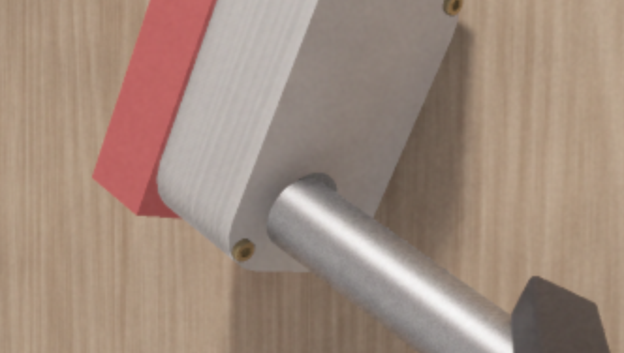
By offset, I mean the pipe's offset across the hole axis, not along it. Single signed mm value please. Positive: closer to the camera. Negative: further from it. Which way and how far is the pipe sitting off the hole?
6.2
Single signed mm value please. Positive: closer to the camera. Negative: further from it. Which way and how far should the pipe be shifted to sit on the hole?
-6.2
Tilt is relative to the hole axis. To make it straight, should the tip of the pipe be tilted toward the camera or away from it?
The tip should be tilted 3° away from the camera.
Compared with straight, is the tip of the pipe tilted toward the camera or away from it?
The tip is tilted 3° toward the camera.
